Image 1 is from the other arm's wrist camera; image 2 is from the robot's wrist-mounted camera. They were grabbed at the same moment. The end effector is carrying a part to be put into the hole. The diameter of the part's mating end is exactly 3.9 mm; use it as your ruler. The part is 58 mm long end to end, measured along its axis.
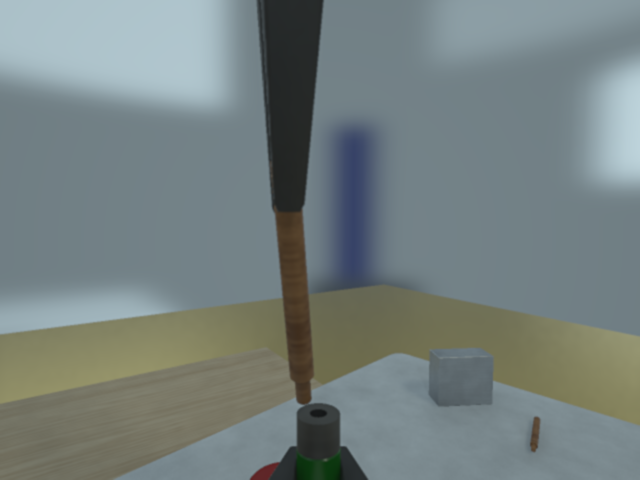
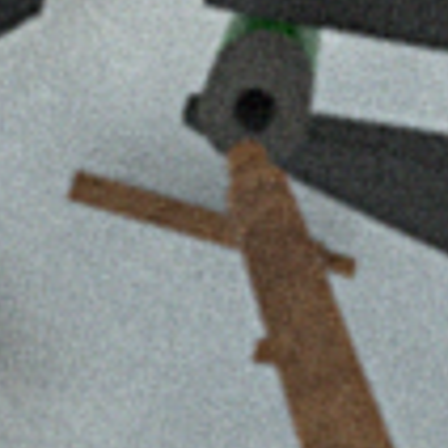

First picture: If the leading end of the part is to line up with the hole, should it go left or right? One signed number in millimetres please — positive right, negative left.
+3.5
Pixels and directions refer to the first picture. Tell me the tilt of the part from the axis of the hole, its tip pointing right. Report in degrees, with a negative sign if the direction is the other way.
+4
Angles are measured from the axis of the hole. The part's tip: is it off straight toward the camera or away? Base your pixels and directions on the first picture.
Away, by 16°.
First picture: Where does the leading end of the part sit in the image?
(304, 399)
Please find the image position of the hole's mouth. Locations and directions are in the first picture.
(318, 413)
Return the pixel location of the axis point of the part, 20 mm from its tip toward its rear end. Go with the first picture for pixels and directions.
(298, 327)
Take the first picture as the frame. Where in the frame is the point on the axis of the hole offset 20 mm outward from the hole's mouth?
(318, 332)
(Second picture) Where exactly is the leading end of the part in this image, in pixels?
(245, 159)
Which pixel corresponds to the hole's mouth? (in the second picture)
(254, 109)
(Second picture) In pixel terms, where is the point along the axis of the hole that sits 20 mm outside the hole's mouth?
(232, 191)
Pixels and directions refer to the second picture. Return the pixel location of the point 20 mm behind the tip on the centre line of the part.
(285, 271)
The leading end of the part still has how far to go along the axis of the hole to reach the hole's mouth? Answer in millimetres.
3.5 mm
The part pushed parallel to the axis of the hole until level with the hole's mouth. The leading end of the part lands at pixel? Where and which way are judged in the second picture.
(249, 145)
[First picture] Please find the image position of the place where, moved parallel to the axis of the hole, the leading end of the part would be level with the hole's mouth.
(304, 413)
